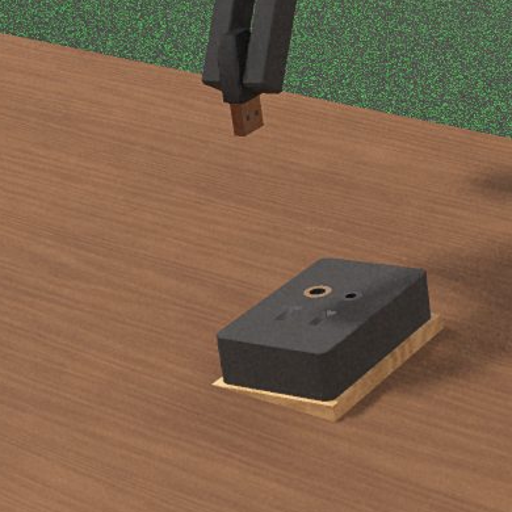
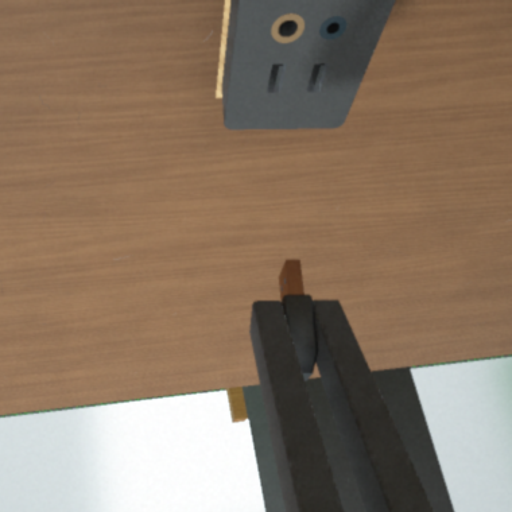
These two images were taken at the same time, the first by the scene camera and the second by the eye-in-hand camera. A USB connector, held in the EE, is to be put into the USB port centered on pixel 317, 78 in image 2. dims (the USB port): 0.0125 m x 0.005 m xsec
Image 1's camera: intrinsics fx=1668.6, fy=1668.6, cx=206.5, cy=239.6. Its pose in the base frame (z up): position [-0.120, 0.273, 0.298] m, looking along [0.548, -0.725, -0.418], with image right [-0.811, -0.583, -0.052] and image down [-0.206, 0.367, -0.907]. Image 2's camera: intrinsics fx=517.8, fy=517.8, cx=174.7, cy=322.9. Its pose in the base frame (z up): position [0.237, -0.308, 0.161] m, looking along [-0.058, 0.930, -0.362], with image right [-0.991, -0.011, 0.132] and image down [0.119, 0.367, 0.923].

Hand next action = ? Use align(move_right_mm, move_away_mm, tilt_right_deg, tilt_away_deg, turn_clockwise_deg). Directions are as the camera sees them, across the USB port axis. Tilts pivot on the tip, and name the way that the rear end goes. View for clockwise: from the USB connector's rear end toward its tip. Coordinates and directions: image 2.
align(16.7, -1.3, 0, 0, 0)
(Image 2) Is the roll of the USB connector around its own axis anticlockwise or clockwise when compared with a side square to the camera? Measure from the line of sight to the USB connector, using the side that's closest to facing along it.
Clockwise
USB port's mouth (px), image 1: (322, 317)
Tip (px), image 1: (249, 130)
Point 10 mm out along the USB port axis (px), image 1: (318, 292)
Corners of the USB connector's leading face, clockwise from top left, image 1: (234, 136), (253, 124), (264, 125), (244, 136)
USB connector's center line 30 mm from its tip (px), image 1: (237, 46)
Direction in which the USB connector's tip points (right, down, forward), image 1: [0.15, 0.92, 0.35]
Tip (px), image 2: (288, 268)
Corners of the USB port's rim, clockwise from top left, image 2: (314, 63), (329, 63), (319, 92), (305, 92)
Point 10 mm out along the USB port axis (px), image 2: (320, 100)
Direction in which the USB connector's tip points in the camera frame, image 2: [-0.02, -0.93, 0.37]
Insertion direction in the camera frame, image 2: [-0.02, -0.93, 0.37]
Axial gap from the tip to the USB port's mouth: 71.4 mm
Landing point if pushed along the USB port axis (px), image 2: (269, 92)
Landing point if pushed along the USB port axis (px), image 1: (276, 319)
